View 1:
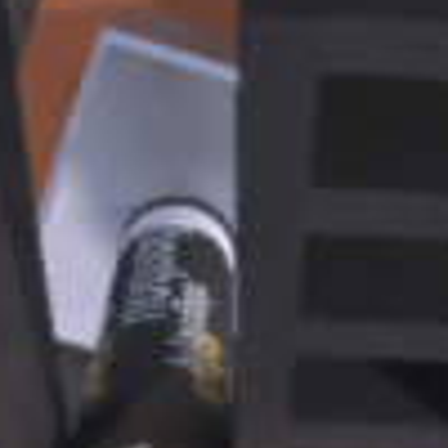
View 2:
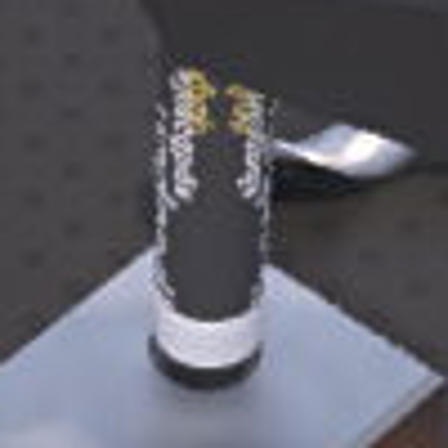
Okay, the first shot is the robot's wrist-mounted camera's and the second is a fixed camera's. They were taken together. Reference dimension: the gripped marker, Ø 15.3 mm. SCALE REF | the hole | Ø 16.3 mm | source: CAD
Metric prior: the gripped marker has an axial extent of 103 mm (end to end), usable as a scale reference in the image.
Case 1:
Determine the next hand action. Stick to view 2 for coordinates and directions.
It's lined up and straight, so guide it straight in.
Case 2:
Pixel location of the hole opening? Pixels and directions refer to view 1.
[177, 249]
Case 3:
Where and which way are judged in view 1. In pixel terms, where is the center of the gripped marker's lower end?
[176, 255]
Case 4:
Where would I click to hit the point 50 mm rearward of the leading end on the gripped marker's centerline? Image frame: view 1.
[159, 396]
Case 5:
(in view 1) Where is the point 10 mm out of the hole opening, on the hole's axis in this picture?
[174, 270]
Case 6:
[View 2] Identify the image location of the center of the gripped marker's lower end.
[207, 331]
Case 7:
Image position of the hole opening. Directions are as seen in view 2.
[205, 347]
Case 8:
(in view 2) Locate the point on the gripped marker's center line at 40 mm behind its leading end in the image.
[215, 128]
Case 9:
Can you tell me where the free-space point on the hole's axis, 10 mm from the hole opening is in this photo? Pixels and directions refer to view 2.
[206, 300]
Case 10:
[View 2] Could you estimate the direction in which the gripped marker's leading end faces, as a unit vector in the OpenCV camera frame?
[0.06, 0.73, 0.68]
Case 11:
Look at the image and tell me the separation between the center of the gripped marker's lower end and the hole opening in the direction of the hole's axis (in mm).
4 mm
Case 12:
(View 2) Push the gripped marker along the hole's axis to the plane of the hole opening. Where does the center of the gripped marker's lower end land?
[206, 348]
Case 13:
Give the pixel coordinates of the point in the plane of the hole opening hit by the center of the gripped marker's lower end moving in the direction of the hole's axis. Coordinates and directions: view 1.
[177, 248]
